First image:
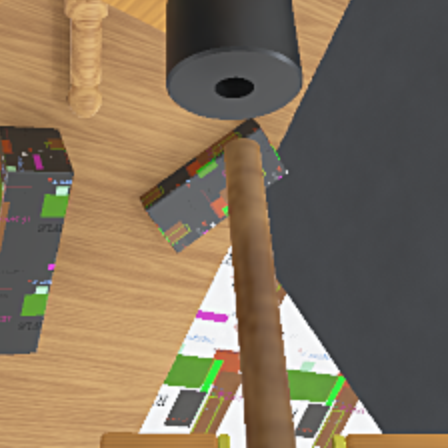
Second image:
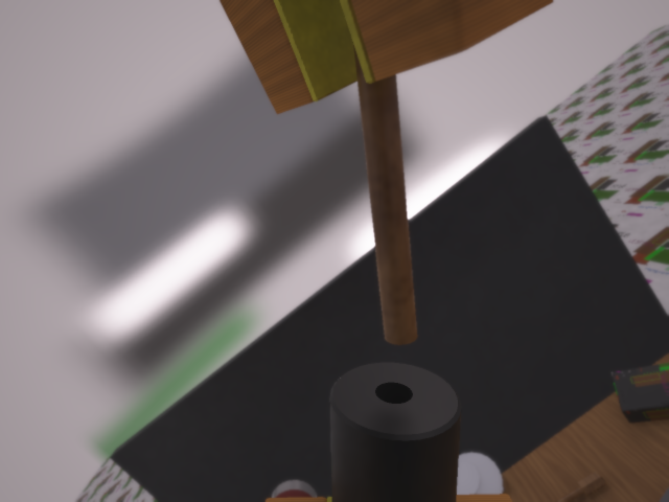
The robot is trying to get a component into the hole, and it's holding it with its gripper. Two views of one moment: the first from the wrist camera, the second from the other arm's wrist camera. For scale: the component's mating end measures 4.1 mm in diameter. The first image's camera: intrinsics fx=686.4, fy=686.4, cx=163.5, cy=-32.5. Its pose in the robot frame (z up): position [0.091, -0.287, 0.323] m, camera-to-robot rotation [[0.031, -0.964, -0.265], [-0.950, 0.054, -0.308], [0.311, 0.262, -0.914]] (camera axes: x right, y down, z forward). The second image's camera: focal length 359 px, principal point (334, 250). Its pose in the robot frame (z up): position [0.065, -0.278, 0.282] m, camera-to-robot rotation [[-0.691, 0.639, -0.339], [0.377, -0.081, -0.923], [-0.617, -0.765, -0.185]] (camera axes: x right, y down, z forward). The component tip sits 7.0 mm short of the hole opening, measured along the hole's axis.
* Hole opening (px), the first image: (234, 88)
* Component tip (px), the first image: (241, 148)
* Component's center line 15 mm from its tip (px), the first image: (254, 280)
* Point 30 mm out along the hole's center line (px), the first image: (254, 377)
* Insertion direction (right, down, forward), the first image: [0.01, -0.75, 0.66]
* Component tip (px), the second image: (400, 336)
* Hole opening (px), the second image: (393, 392)
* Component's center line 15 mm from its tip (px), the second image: (390, 221)
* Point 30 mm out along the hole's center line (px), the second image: (397, 148)
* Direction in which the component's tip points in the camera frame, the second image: [0.13, 0.96, 0.26]
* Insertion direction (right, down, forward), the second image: [0.02, 0.98, 0.19]
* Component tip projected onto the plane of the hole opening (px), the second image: (399, 386)
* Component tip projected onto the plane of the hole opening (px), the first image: (237, 95)

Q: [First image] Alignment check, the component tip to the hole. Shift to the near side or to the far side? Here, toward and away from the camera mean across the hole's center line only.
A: Near side

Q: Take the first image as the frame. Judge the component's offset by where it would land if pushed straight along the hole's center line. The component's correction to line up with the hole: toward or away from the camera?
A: Toward

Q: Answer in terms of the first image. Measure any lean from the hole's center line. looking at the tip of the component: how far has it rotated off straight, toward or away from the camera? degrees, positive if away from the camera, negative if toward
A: +8°

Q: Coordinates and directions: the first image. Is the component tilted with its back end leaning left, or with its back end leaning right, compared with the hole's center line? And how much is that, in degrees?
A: Right, 1°

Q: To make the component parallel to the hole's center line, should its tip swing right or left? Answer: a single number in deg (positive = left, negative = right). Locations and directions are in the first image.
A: -1
